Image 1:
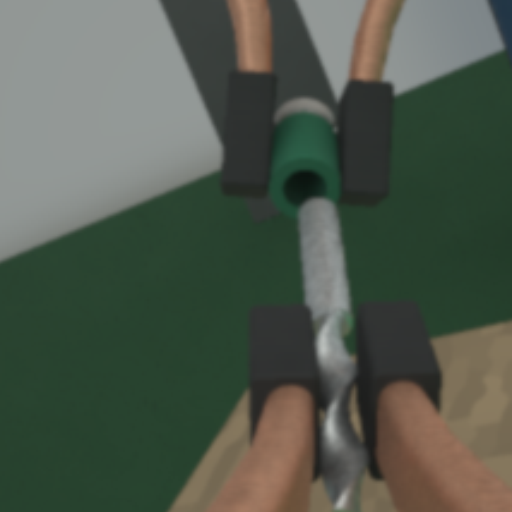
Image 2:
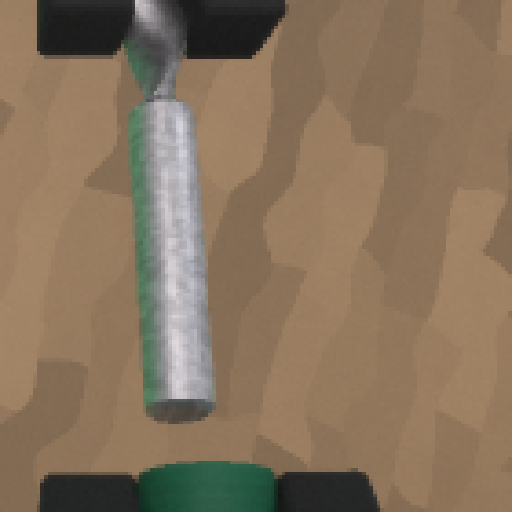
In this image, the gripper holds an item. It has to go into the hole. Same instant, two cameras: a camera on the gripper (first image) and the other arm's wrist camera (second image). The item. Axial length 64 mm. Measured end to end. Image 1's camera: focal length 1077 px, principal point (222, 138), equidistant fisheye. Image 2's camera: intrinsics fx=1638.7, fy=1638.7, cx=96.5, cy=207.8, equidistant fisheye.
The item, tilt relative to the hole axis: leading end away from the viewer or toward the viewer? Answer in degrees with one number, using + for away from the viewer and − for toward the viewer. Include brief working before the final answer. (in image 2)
Leading end at (180, 415)
30 mm back along its center line: (159, 97)
If it were straight, that would be at (174, 94)
The difference has a component of 2.9 px away from the viewer
At about 4.86 px/mm, that's 2.9 / 4.86 = 0.6 mm
Its tail end leans asin(0.6 / 30) = 1° that way, so its leading end points toward the viewer
=> -1
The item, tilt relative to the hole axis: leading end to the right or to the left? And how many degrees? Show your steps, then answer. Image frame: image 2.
Leading end at (180, 415)
30 mm back along its center line: (159, 97)
If it were straight, that would be at (174, 94)
The difference has a component of 14.4 px to the left
At about 11.0 px/mm, that's 14.4 / 11.0 = 1.3 mm
Its tail end leans asin(1.3 / 30) = 2° that way, so its leading end points to the right
=> 2 degrees right
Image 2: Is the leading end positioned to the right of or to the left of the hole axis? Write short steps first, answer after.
Leading end at (180, 415), hole at (206, 477)
Gap along the axis ≈ 5.6 mm
Pushed straight in, it lands at (181, 480)
Its miss has a component of 25.2 px to the left
Scale that way ≈ 12.07 px/mm
Offset = 25.2 / 12.07 = 2.1 mm
=> Left
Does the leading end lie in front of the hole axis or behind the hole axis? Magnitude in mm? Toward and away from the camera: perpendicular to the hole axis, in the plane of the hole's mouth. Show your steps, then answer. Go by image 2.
Image 2: leading end at (180, 415), hole at (206, 477)
Image 1: leading end at (317, 212), hole at (305, 189)
Let g be the gap along the axis, d the offset away from image 2's camera, and s the offset to the right in image 2
s ≈ -2.1 mm
In image 2 it looks 5.3 mm out along the axis: 0.97 g - 0.22 d = 5.3
In image 1 it looks 3.7 mm out along the axis: 0.49 g + 0.86 d - 0.15 s = 3.7
Solving: g = 5.6 mm, d = 0.7 mm
=> 0.7 mm behind
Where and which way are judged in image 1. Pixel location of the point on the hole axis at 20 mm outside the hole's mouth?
(306, 257)
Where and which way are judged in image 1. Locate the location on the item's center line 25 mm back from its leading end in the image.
(328, 309)
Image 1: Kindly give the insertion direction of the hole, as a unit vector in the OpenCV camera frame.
[0.06, -0.45, 0.89]
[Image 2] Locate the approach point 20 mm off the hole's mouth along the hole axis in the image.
(201, 251)
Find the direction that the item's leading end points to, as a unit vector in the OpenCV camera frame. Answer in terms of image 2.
[0.04, 0.92, -0.40]
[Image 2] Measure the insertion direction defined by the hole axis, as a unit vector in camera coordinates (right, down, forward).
[0.00, 0.92, -0.38]
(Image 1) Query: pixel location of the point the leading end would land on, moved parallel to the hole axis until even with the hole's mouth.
(317, 195)
